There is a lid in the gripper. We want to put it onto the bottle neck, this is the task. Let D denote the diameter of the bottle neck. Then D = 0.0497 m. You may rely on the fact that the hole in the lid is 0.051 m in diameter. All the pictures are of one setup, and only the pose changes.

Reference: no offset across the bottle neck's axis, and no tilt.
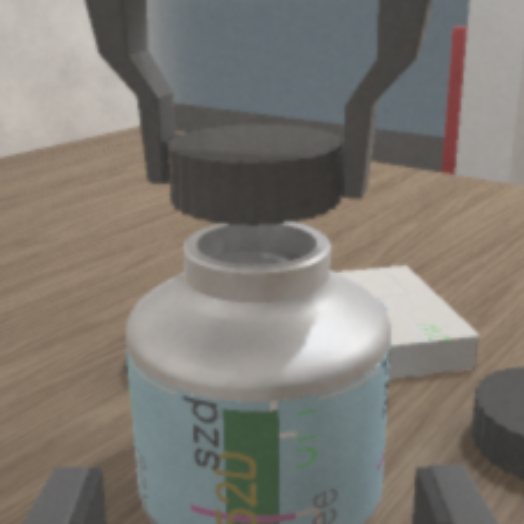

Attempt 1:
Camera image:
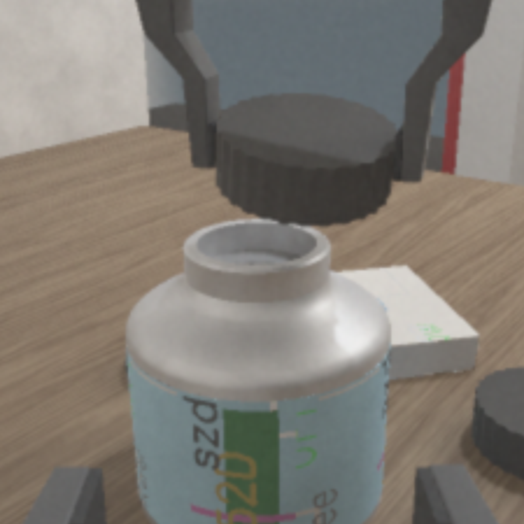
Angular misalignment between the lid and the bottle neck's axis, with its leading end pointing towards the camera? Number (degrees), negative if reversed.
-12.4
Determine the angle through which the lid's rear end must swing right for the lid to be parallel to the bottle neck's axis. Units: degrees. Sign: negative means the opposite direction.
-4.0
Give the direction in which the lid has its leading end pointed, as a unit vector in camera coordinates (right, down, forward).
[-0.04, 0.84, 0.54]

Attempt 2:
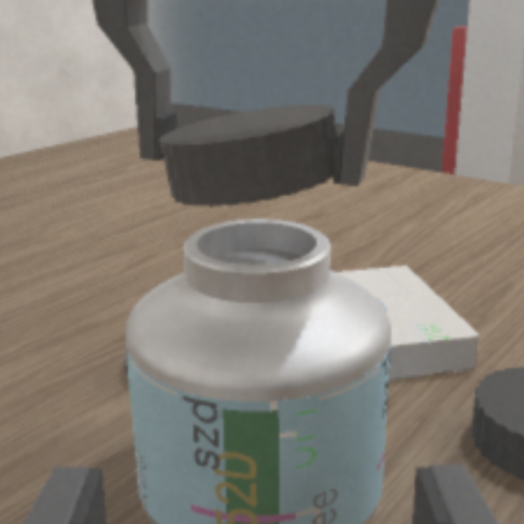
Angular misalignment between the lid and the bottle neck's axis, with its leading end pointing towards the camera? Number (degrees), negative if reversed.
2.3
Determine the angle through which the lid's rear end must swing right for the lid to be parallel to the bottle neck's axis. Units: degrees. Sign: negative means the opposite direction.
8.6
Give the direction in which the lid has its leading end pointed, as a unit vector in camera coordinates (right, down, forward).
[0.17, 0.94, 0.30]

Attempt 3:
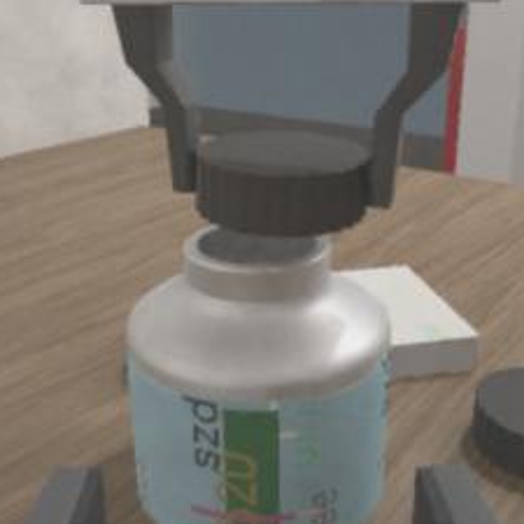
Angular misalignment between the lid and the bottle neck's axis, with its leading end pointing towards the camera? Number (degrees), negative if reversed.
-1.5
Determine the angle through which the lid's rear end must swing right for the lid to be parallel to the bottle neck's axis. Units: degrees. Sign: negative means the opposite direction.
-1.9
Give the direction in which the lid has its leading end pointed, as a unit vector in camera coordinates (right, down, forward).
[-0.01, 0.93, 0.37]

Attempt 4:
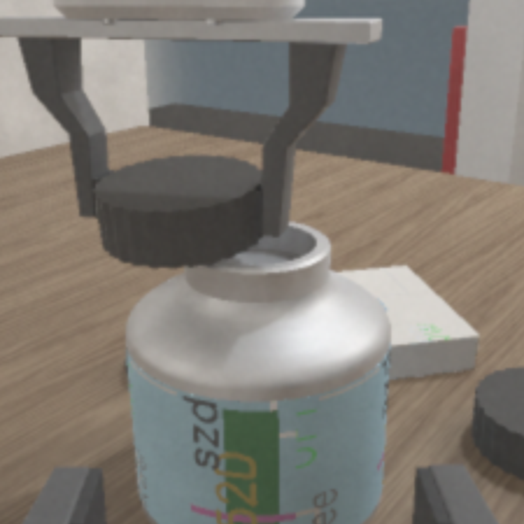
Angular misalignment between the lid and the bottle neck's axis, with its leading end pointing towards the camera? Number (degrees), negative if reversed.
-3.6
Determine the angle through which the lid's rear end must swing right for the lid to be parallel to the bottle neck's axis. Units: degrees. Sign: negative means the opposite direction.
2.5
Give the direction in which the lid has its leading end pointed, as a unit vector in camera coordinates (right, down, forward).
[0.06, 0.91, 0.41]

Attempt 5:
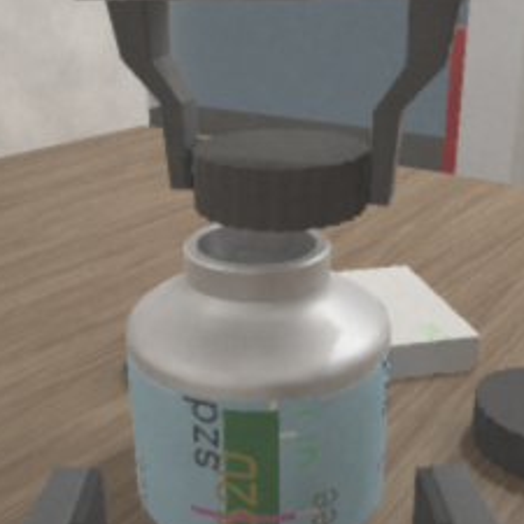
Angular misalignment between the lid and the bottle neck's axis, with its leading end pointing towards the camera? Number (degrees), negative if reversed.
0.0
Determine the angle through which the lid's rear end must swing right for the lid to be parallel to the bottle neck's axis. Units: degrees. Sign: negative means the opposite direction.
0.0
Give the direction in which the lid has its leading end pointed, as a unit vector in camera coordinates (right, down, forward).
[0.02, 0.94, 0.35]

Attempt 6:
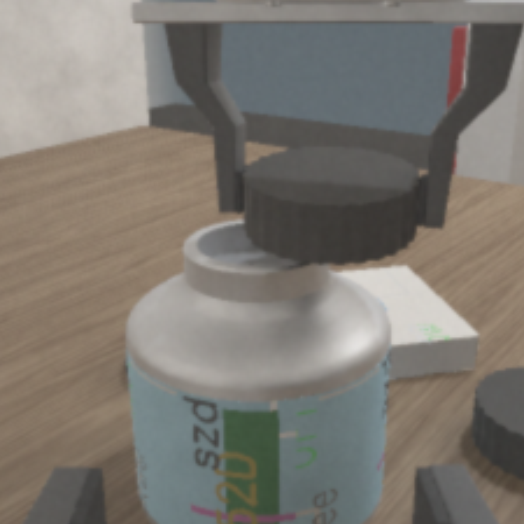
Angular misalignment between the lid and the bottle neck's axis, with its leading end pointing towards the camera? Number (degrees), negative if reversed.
-4.4
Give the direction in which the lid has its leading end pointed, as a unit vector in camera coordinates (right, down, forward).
[0.02, 0.91, 0.42]

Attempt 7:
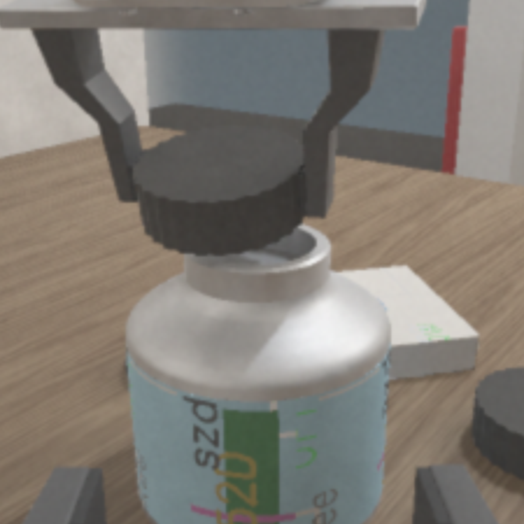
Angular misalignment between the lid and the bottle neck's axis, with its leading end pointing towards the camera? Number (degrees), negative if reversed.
-11.4
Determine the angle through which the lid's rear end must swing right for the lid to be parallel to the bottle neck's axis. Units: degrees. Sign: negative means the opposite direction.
4.3
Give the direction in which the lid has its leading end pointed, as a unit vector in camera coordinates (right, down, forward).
[0.09, 0.85, 0.53]
